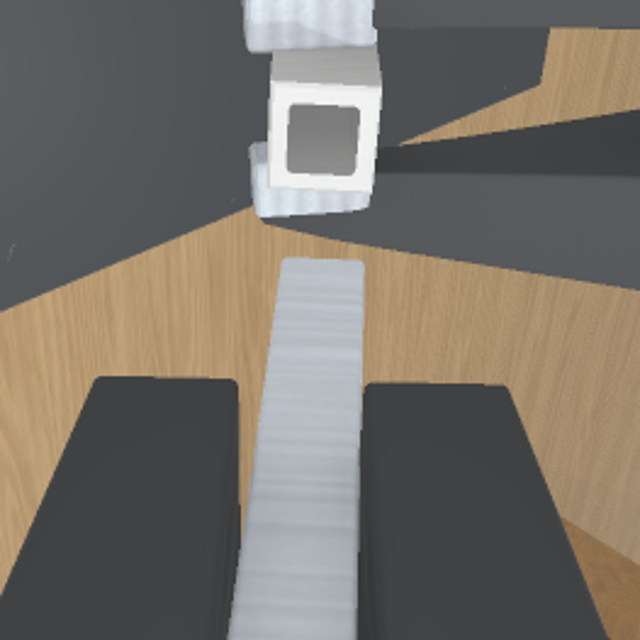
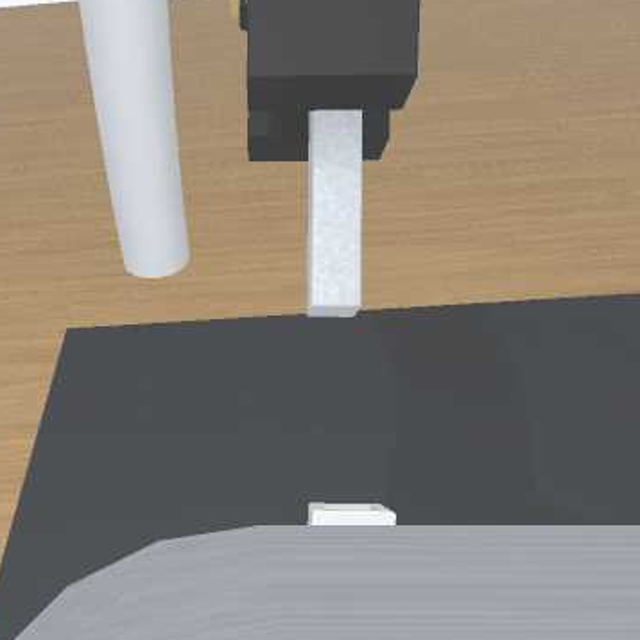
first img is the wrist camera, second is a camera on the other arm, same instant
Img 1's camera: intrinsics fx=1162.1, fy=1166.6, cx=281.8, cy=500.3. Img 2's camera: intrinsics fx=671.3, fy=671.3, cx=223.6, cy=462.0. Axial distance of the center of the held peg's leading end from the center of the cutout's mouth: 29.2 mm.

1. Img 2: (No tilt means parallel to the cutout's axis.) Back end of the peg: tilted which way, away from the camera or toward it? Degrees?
Away from the camera, 3°

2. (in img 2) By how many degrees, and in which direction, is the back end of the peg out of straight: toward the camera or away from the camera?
3°, away from the camera

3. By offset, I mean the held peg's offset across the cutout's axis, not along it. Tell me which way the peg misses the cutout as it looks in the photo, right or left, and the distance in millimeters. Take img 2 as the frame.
Left, 2.8 millimeters

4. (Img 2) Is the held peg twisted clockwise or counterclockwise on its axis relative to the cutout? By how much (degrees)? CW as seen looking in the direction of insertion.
2° counterclockwise

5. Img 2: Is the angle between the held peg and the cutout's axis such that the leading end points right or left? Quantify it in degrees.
0°
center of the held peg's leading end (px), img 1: (321, 296)
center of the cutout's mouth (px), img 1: (322, 140)
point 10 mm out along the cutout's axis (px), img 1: (323, 178)
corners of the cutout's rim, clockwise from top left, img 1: (288, 103), (361, 106), (355, 176), (285, 172)
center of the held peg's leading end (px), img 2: (333, 311)
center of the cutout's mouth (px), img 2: (349, 507)
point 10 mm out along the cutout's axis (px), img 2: (350, 440)
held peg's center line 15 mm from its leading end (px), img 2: (334, 211)
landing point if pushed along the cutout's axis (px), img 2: (330, 506)
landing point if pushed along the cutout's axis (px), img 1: (320, 165)
